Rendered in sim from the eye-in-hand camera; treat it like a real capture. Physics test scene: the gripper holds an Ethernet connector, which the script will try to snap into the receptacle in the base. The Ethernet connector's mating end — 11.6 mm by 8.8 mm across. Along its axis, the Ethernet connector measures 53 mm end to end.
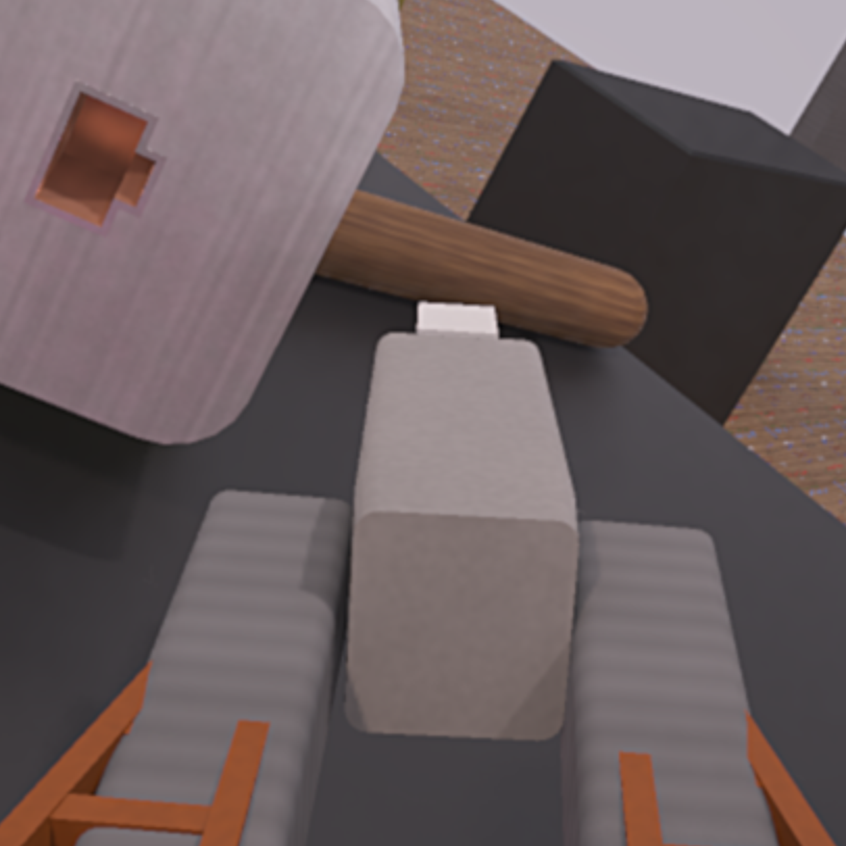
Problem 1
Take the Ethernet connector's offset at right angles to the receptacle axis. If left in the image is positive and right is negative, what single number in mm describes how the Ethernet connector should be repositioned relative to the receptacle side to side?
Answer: +35.7 mm
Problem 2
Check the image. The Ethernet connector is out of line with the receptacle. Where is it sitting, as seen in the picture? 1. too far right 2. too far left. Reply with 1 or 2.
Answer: 1
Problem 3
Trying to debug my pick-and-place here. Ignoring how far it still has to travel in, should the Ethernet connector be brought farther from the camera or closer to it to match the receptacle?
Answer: Closer
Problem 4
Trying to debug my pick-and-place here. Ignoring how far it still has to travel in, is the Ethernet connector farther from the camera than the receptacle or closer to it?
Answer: Farther
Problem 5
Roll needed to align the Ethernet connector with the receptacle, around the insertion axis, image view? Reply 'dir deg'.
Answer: cw 23
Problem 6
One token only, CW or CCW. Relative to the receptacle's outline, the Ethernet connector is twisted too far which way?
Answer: CCW
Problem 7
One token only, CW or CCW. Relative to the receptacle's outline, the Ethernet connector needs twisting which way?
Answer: CW
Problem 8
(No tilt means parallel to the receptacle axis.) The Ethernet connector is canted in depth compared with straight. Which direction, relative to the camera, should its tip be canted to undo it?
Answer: Toward the camera
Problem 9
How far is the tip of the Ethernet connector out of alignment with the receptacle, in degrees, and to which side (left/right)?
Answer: 5 degrees, right
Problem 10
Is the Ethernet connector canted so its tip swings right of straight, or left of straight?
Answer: Right
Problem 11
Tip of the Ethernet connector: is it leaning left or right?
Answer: Right.
